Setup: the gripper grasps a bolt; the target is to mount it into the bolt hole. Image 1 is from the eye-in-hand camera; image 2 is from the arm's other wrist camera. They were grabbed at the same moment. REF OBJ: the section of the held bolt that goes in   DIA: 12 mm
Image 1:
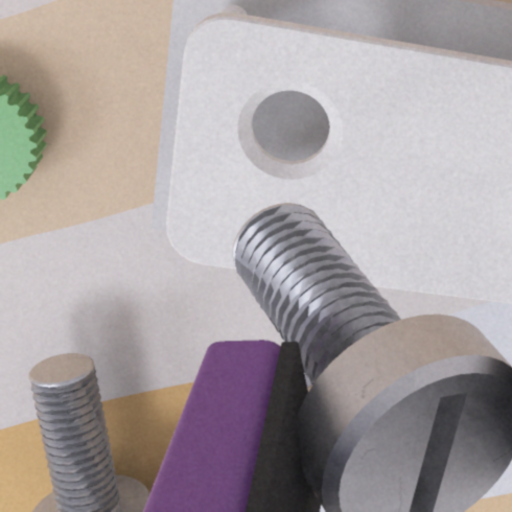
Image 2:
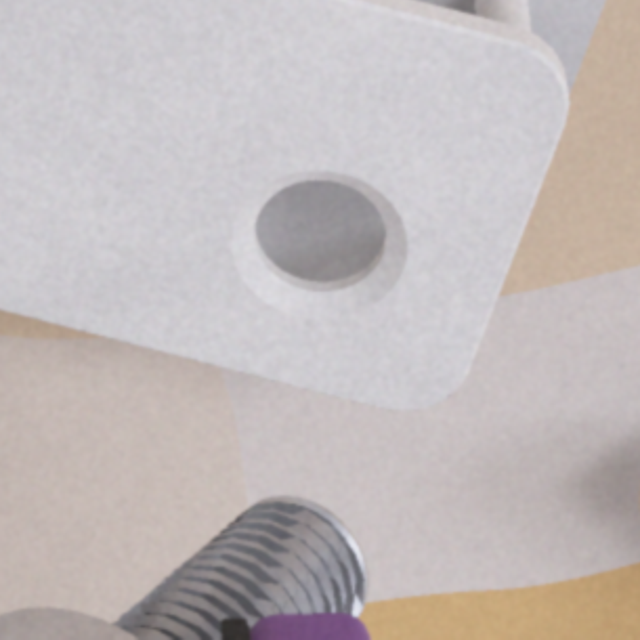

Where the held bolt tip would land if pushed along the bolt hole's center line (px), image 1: (290, 129)
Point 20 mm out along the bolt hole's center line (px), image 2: (311, 371)
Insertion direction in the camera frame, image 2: [0.12, -0.47, 0.87]

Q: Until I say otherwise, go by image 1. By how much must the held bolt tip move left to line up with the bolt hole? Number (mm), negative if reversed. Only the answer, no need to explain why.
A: 0
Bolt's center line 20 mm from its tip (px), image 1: (346, 336)
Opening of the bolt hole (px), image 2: (319, 246)

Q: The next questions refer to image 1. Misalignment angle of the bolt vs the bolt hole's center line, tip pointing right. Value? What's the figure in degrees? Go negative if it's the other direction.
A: -25

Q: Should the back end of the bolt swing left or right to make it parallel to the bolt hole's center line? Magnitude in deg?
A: 25° left
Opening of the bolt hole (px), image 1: (290, 131)

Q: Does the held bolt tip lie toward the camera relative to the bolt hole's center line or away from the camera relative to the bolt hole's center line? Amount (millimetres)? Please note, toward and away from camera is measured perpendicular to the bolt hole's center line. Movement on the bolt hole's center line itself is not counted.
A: 0 mm
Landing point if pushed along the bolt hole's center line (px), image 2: (319, 247)

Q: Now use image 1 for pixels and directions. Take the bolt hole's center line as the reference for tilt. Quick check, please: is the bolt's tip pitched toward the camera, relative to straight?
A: Yes

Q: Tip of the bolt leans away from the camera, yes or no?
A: No
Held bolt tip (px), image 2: (300, 565)
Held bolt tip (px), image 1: (276, 242)
